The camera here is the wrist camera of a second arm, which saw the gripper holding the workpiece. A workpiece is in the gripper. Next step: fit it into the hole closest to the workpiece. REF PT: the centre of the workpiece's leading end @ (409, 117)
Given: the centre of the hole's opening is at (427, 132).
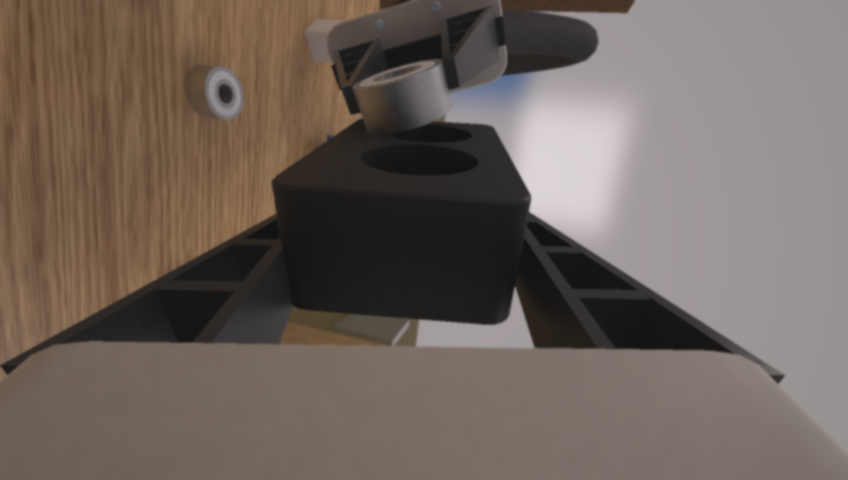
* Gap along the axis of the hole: 5.7 mm
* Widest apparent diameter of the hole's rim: 89 px
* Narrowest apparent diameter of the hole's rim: 17 px

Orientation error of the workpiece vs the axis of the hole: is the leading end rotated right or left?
Right

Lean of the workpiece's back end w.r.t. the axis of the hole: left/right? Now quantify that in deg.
Left, 17 deg
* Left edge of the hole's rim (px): (383, 130)
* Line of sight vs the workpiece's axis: 77 deg
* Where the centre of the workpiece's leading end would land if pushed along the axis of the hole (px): (408, 131)
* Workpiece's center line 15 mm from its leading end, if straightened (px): (410, 77)
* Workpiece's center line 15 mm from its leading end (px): (398, 79)
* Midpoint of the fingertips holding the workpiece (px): (399, 87)
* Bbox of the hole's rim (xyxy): [383, 124, 472, 142]
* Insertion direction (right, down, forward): [-0.04, 0.89, 0.46]

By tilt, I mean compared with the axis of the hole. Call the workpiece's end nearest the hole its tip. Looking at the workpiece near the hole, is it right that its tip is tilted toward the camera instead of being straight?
No
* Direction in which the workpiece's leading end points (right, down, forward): [0.25, 0.81, 0.53]
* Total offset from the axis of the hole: 8.1 mm
